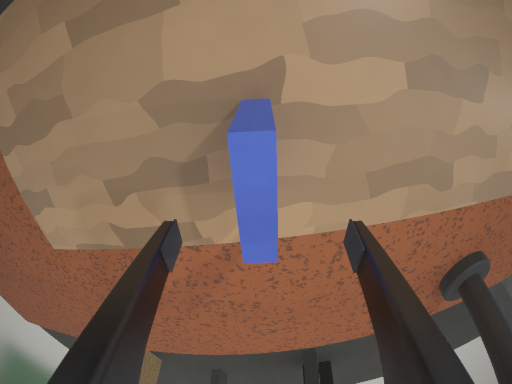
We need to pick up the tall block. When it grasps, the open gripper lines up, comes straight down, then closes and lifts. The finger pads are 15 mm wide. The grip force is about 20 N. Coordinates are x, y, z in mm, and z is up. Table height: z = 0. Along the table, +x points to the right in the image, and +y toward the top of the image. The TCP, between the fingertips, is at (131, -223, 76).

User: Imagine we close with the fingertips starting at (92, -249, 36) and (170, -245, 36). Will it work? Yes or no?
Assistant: Yes
